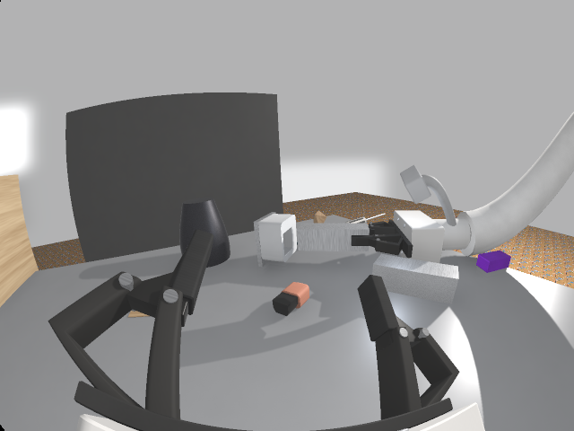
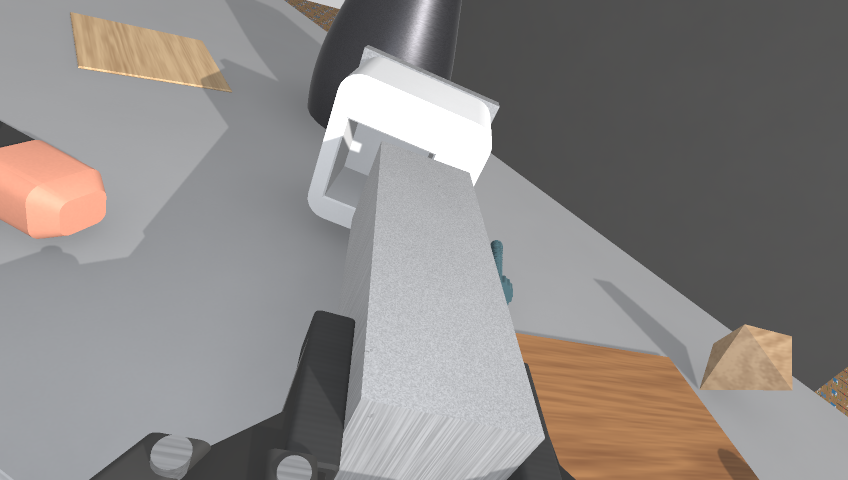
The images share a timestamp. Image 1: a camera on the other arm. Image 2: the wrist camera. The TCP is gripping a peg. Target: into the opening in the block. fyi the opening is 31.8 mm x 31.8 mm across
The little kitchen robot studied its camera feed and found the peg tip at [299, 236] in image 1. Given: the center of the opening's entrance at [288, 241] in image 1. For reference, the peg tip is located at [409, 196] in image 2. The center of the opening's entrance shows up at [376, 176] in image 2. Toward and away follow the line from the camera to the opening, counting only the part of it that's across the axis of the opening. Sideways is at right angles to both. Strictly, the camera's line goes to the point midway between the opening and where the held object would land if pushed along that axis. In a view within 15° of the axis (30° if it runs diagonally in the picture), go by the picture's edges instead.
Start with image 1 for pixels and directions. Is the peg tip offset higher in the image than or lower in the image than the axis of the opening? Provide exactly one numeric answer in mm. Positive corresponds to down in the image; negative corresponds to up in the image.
-8.1
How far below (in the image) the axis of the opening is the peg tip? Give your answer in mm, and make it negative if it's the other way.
-8.1
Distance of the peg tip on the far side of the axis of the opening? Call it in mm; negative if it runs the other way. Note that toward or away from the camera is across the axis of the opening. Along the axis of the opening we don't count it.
+10.9
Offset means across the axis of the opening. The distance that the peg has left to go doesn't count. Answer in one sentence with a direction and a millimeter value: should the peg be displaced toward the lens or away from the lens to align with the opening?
It should be displaced 10.9 mm toward the lens.
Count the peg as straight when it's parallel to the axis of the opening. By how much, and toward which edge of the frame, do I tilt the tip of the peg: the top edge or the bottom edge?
3° toward the top edge
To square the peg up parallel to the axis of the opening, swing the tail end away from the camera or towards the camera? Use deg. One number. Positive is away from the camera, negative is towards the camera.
-9
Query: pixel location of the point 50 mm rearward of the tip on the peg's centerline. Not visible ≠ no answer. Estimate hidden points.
[334, 236]
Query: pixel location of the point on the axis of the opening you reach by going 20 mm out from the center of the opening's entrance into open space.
[301, 242]
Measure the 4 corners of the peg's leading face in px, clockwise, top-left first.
[300, 223], [301, 242], [298, 250], [297, 229]
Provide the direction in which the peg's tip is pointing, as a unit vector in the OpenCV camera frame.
[-0.98, 0.00, 0.18]
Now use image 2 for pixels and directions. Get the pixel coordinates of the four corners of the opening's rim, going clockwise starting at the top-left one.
[347, 119], [433, 155], [402, 227], [323, 196]
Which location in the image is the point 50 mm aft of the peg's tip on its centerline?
[413, 292]
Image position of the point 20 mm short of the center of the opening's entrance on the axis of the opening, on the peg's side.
[365, 200]
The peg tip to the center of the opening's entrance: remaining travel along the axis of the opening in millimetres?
12.1 mm
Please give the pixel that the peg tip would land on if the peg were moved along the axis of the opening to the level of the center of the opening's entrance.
[413, 181]
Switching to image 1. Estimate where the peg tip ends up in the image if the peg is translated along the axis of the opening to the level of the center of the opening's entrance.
[291, 235]
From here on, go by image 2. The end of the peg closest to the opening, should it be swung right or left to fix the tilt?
It should be swung right.
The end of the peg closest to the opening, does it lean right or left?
It leans left.
